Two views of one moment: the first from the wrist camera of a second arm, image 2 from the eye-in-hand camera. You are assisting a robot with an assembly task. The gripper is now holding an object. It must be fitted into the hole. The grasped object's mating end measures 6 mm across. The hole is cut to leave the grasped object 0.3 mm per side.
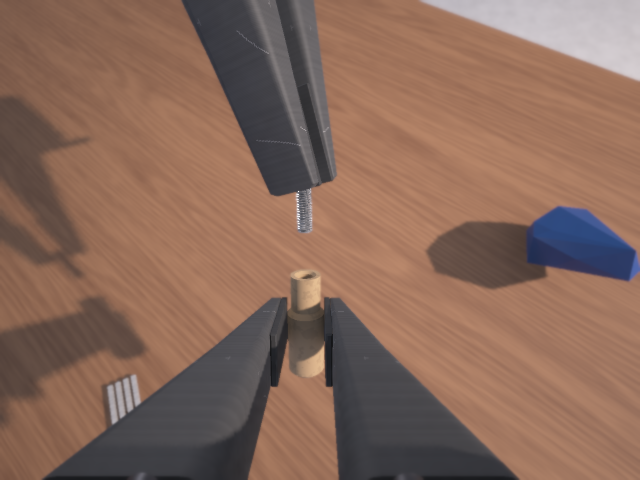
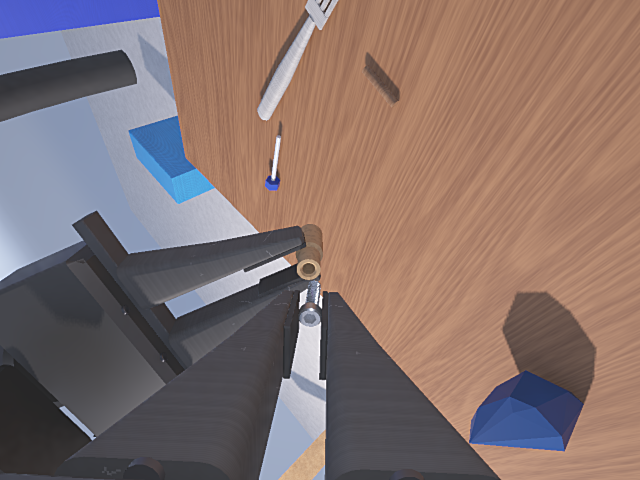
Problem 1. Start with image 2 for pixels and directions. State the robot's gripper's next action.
Swing the object's rear end 4° right, pivoting on its leading end. Shift the object 3.1 mm left and 1.6 mm farther from the camera. Then guide it straight in.
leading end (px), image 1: [304, 230]
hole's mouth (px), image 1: [305, 274]
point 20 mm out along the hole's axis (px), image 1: [304, 224]
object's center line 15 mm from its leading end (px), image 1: [303, 192]
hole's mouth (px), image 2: [308, 269]
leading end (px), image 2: [314, 285]
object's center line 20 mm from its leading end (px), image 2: [310, 313]
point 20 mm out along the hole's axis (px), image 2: [307, 292]
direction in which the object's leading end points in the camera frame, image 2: [0.07, -0.45, 0.89]
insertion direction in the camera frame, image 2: [-0.01, -0.43, 0.90]
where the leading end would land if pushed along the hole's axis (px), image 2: [314, 267]
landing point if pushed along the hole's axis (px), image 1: [305, 271]
